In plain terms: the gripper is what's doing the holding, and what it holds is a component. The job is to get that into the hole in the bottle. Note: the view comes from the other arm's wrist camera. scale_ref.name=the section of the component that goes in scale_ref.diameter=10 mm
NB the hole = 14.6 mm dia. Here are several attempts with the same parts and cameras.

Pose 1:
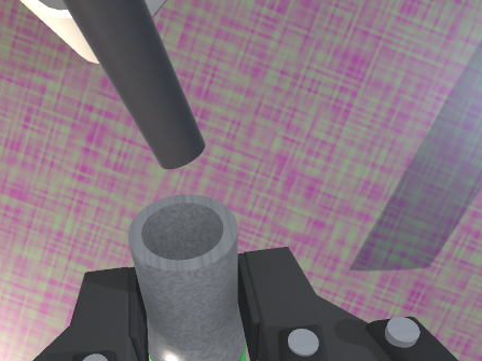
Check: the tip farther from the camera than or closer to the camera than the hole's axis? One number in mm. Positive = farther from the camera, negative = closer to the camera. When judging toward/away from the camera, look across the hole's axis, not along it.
4
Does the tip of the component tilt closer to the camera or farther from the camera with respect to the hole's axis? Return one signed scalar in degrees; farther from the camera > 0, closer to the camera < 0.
-7
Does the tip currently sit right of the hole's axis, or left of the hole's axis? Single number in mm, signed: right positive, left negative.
2
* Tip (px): [182, 153]
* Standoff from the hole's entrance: 13 mm

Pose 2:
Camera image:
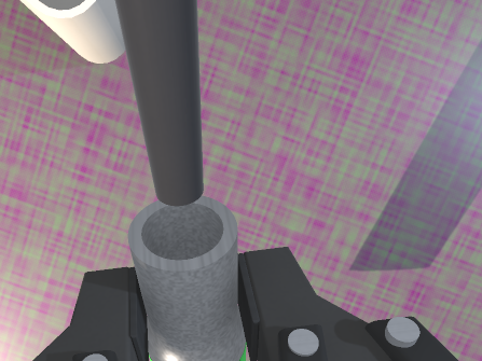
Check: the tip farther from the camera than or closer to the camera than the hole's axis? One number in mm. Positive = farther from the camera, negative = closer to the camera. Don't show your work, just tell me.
1
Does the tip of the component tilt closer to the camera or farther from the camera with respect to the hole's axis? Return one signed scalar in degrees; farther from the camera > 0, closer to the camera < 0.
0
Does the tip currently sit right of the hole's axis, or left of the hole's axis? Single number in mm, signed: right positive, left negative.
0
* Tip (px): [179, 190]
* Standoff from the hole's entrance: 8 mm

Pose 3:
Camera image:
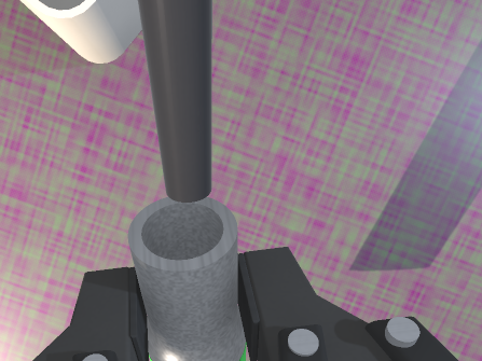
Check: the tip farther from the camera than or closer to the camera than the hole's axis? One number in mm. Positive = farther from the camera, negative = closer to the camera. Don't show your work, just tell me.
5
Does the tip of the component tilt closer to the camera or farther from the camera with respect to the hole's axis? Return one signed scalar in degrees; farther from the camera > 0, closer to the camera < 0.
-5
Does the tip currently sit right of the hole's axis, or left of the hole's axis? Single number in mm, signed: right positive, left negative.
2
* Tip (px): [188, 189]
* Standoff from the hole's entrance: 5 mm

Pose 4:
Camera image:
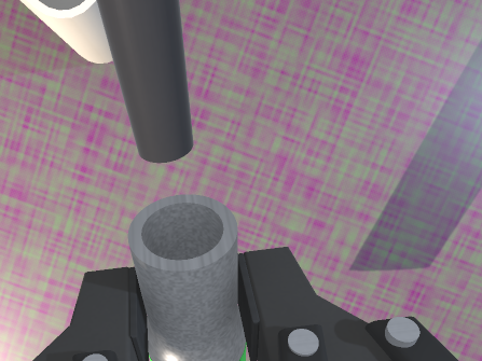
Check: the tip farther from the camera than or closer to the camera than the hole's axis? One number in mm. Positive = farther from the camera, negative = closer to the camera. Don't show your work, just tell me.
-2
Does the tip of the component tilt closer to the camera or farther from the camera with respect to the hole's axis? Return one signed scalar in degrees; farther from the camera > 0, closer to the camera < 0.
-1
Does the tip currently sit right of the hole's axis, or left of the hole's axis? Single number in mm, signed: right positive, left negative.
-1
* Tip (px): [165, 146]
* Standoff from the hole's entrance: 19 mm

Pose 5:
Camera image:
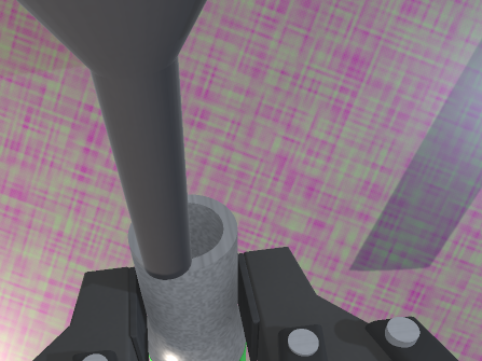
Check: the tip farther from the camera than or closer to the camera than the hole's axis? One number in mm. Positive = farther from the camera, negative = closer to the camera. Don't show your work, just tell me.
-7
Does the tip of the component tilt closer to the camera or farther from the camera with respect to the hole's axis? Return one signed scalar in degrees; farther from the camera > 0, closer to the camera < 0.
0
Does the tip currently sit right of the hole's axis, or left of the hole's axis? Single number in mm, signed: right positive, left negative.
-3
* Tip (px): [167, 261]
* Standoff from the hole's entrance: 0 mm
